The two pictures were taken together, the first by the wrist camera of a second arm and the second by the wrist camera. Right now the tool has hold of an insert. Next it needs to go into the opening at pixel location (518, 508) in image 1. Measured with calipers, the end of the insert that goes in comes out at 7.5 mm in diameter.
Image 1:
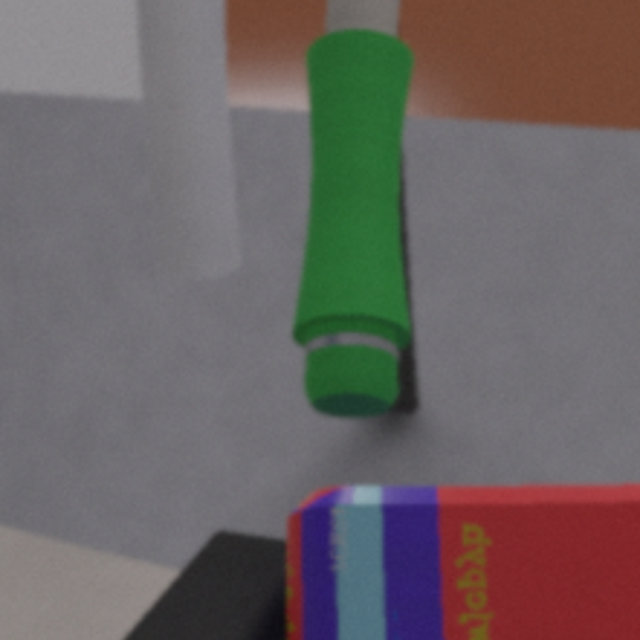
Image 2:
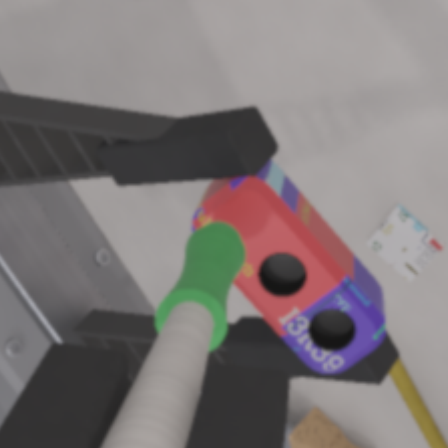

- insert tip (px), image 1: (350, 406)
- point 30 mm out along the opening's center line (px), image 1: (506, 173)
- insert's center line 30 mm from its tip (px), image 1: (358, 80)
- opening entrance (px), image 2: (282, 275)
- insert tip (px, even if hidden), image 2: (220, 240)
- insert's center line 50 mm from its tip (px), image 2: (169, 383)
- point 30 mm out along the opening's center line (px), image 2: (269, 351)
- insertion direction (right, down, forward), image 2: [0.01, -0.17, 0.99]
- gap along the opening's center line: 8.0 mm
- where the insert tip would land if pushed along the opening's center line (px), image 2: (225, 224)
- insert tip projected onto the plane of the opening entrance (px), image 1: (351, 503)
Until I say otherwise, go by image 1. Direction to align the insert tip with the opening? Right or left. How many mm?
right, 13.2 mm
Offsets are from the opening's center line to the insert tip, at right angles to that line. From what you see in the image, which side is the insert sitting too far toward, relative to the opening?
The left
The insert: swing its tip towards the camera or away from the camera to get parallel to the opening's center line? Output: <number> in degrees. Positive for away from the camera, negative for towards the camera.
0
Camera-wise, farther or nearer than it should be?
Nearer
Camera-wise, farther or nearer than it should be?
Nearer
